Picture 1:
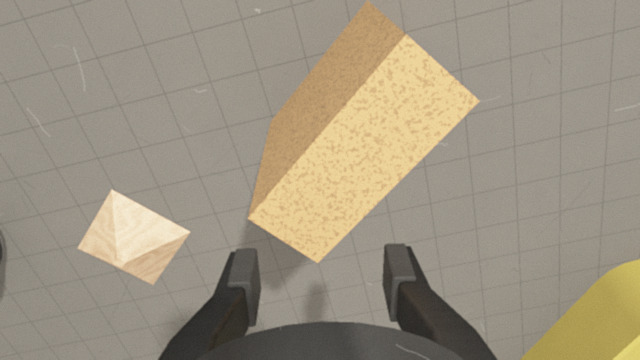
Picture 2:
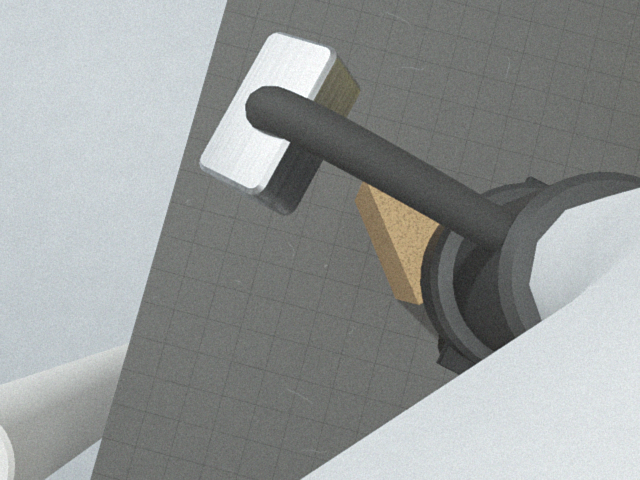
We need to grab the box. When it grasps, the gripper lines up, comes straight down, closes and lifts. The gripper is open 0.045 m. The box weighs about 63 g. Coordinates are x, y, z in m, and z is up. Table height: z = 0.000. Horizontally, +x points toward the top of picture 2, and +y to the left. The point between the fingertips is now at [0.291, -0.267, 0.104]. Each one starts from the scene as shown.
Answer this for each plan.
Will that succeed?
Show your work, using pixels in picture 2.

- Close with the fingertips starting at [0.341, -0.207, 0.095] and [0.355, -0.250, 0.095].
Open fingertips: [361, 195] and [434, 171]
Their height above the table: 0.095 m
Way in: clear.
The fingers overlap it by 0.004 m from their tips.
Width at the pads: 0.032 m
Once gripped, the pads press on it head-on.
Weight: about 63 g
Center of mass: [404, 236], 0.030 m horizontally from the middle of where it's gripped
The pads can hold that.
Answer: Yes

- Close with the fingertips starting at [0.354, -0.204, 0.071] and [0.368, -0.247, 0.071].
Open fingertips: [354, 181] and [421, 159]
Their height above the table: 0.071 m
Way in: clear.
The fingers overlap it by 0.029 m from their tips.
Width at the pads: 0.031 m
Once gripped, the pads press on it head-on.
Weight: about 63 g
Center of mass: [404, 236], 0.039 m horizontally from the middle of where it's gripped
The pads can hold that.
Answer: Yes

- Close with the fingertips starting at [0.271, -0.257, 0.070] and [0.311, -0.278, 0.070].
Open fingertips: [439, 312] and [471, 248]
Their height above the table: 0.070 m
Way in: clear.
The fingers overlap it by 0.029 m from their tips.
They meet a corner or a slope.
That's too steep for friction to hold.
Answer: No

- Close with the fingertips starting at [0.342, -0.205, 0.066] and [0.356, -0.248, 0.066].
Open fingertips: [355, 201] and [422, 180]
Their height above the table: 0.066 m
Way in: clear.
The fingers overlap it by 0.033 m from their tips.
Width at the pads: 0.032 m
Once gripped, the pads press on it head-on.
Weight: about 63 g
Center of mass: [404, 236], 0.030 m horizontally from the middle of where it's gripped
The pads can hold that.
Answer: Yes

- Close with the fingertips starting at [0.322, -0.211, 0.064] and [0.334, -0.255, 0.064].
Open fingertips: [365, 231] and [432, 213]
Their height above the table: 0.064 m
Way in: clear.
The fingers overlap it by 0.035 m from their tips.
Width at the pads: 0.033 m
Once gripped, the pads press on it head-on.
Weight: about 63 g
Center of mass: [404, 236], 0.009 m horizontally from the middle of where it's gripped
The pads can hold that.
Answer: Yes

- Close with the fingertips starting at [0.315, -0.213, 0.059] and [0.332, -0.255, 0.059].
Open fingertips: [367, 243] and [431, 217]
Their height above the table: 0.059 m
Way in: clear.
The fingers overlap it by 0.040 m from their tips.
Width at the pads: 0.031 m
Once gripped, the pads press on it head-on.
Weight: about 63 g
Center of mass: [404, 236], 0.005 m horizontally from the middle of where it's gripped
The pads can hold that.
Answer: Yes
